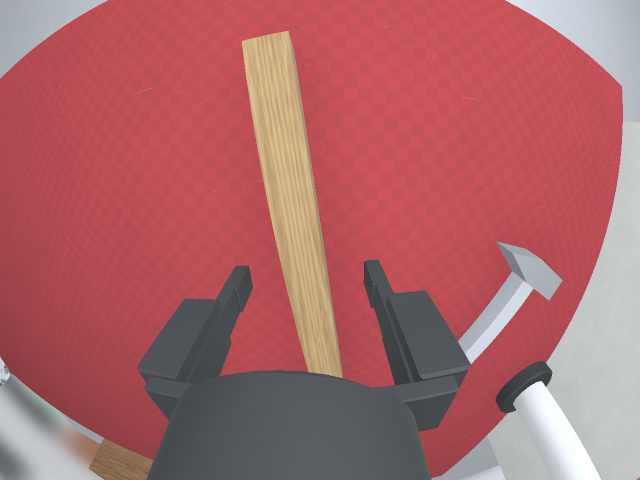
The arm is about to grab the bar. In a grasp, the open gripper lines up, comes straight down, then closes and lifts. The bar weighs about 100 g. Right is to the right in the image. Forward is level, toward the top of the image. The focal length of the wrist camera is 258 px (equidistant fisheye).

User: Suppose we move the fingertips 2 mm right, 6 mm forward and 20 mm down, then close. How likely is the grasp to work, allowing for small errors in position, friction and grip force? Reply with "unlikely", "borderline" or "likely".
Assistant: likely

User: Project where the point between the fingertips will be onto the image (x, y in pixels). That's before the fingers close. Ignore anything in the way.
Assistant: (311, 250)

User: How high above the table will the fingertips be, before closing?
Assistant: 6 mm
